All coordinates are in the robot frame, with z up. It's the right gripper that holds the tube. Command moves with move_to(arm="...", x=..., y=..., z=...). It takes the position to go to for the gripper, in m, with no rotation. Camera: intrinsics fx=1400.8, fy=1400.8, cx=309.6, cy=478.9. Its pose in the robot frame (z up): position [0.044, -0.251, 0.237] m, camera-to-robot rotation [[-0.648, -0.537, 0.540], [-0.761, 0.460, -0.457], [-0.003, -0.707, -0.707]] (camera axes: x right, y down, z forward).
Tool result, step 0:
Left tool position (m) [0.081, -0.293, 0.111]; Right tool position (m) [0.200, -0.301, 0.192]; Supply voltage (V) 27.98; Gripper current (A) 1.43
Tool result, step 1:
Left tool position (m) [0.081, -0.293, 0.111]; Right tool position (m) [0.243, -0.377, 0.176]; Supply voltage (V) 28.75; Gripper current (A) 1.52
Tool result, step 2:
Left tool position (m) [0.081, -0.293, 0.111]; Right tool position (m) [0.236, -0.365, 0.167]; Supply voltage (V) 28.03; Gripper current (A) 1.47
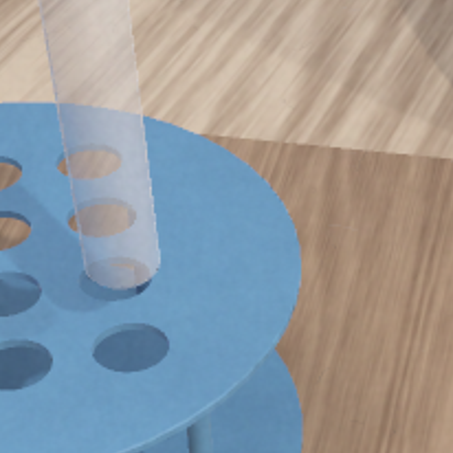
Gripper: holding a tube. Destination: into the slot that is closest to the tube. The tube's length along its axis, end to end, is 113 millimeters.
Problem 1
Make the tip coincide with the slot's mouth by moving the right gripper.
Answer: move_to(arm="right", x=0.235, y=-0.364, z=0.148)
